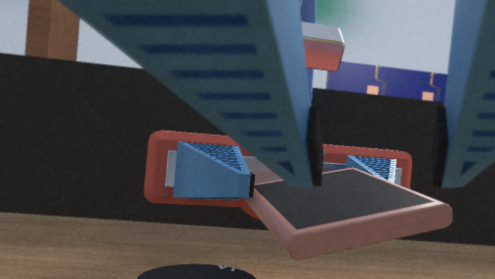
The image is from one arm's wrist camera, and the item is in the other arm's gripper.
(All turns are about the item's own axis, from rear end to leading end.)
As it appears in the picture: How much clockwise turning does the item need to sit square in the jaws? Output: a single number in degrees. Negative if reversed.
13
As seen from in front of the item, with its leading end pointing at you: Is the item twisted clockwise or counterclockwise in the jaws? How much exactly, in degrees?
Counterclockwise, 13°
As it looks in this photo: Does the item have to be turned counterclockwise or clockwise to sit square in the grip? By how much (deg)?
Clockwise, 13°
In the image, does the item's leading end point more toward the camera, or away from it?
Toward
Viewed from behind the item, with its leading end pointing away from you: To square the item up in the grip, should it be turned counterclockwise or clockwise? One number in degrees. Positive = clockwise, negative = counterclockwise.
-13
